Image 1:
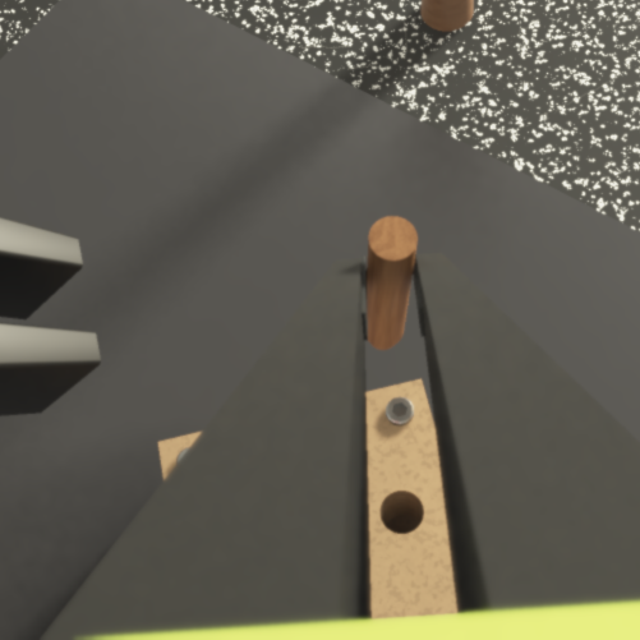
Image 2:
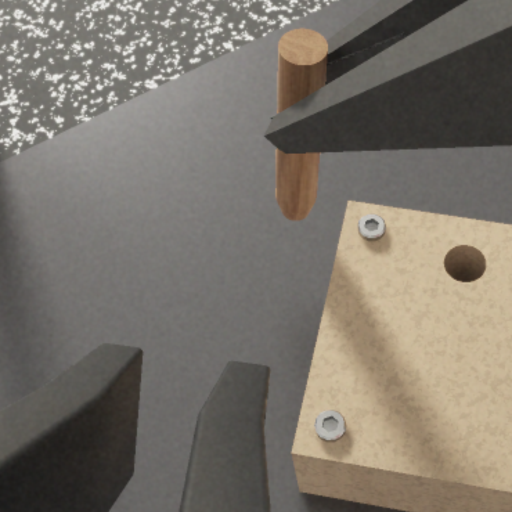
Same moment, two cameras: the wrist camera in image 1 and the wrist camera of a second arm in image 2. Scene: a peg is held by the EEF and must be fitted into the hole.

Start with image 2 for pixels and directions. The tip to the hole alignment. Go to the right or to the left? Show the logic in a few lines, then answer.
Tip at (295, 209), hole at (465, 263)
Gap along the axis ≈ 2.5 mm
Pushed straight in, it lands at (296, 216)
Its miss has a component of 169.1 px to the left
Scale that way ≈ 5.4 px/mm
Offset = 169.1 / 5.4 = 31.3 mm
Final answer: Right

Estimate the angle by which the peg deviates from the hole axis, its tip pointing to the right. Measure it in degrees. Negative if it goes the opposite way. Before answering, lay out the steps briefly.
Tip at (295, 209)
30 mm back along its center line: (300, 104)
If it were straight, that would be at (283, 110)
The difference has a component of 16.7 px to the right
At about 6.2 px/mm, that's 16.7 / 6.2 = 2.7 mm
Its back end leans asin(2.7 / 30) = 5° that way, so its tip points to the left
Final answer: -5

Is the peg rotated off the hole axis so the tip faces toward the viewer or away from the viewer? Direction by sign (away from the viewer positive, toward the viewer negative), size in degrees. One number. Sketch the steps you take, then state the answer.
Tip at (295, 209)
30 mm back along its center line: (300, 104)
If it were straight, that would be at (283, 110)
The difference has a component of 6.4 px away from the viewer
At about 4.95 px/mm, that's 6.4 / 4.95 = 1.3 mm
Its back end leans asin(1.3 / 30) = 2° that way, so its tip points toward the viewer
Final answer: -2

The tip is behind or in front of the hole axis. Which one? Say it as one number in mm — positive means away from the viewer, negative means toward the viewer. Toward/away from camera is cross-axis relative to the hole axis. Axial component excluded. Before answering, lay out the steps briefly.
Image 2: tip at (295, 209), hole at (465, 263)
Image 1: tip at (382, 337), hole at (401, 512)
Let g be the gap along the axis, d the offset away from image 2's camera, and s the offset to the right in image 2
s ≈ -31.3 mm
In image 2 it looks 4.9 mm out along the axis: 0.49 g + 0.86 d + 0.15 s = 4.9
In image 1 it looks -0.7 mm across the axis (right is positive): 0.95 d + 0.32 s = -0.7
Solving: g = 2.4 mm, d = 9.8 mm
Final answer: 9.8
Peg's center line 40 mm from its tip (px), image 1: (392, 247)
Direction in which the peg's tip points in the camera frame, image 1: [-0.02, 0.42, 0.91]
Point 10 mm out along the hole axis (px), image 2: (469, 235)
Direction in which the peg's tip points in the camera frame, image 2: [-0.08, 0.55, 0.83]
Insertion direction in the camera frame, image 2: [0.01, 0.52, 0.86]
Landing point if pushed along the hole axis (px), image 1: (383, 342)

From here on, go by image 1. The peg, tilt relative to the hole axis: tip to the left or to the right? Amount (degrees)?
Left, 4°

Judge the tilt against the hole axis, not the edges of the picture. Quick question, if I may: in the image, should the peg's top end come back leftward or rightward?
It should come back 4° leftward.

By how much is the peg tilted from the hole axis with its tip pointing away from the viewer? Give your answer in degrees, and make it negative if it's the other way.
4
